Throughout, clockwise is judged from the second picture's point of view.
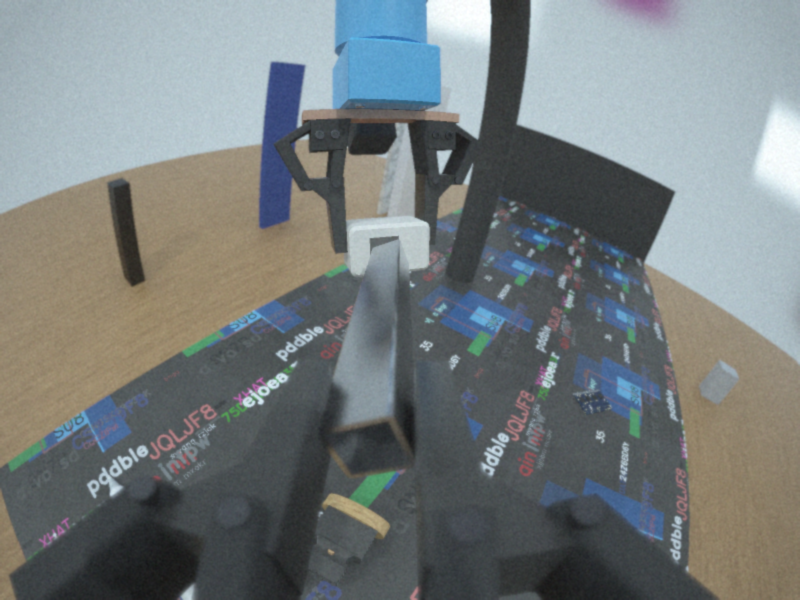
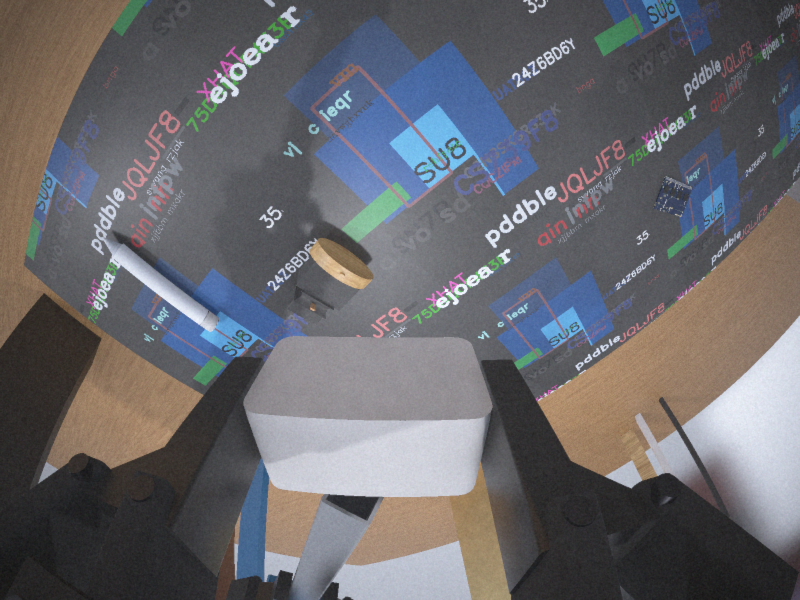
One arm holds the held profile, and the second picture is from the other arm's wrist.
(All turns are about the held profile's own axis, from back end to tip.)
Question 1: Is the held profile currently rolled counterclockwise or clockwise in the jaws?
Clockwise
